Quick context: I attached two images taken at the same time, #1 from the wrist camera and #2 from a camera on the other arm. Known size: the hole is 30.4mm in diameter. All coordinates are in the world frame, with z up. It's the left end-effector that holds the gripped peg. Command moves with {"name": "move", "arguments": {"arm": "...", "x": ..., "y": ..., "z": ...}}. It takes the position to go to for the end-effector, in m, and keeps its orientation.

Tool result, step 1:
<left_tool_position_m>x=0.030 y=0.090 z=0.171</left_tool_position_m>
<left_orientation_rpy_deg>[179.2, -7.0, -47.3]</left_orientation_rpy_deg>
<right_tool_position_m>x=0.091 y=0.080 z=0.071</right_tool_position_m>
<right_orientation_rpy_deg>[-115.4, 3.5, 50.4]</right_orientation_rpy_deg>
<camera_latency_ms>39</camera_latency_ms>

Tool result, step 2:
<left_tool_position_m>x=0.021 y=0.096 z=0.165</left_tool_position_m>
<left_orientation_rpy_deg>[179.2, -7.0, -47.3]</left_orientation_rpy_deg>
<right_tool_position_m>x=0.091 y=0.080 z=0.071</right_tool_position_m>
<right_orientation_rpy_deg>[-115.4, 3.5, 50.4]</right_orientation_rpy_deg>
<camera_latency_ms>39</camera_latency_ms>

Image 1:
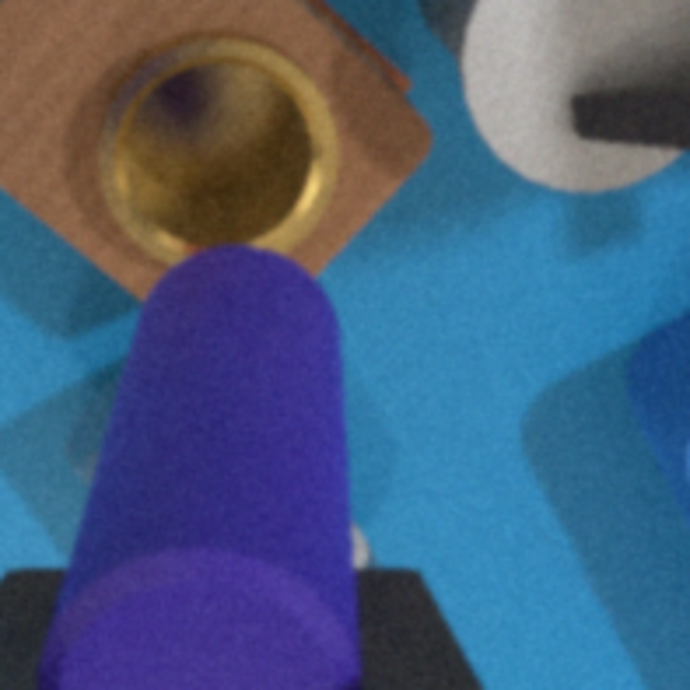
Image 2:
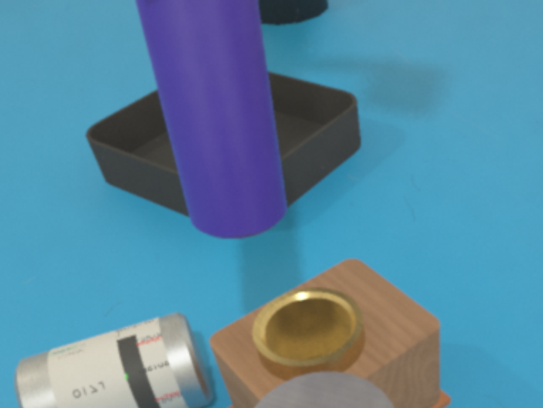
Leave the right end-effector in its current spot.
{"name": "move", "arguments": {"arm": "right", "x": 0.091, "y": 0.080, "z": 0.071}}
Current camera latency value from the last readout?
39 ms
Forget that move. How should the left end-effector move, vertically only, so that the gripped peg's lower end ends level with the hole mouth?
{"name": "move", "arguments": {"arm": "left", "x": 0.021, "y": 0.096, "z": 0.122}}
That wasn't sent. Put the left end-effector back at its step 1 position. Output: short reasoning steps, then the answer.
Now at x=0.021 y=0.096 z=0.165
Move by x=0.009 y=-0.006 z=0.006
x: 0.021 + 0.009 = 0.030
y: 0.096 - 0.006 = 0.090
z: 0.165 + 0.006 = 0.171
=> {"name": "move", "arguments": {"arm": "left", "x": 0.030, "y": 0.090, "z": 0.171}}
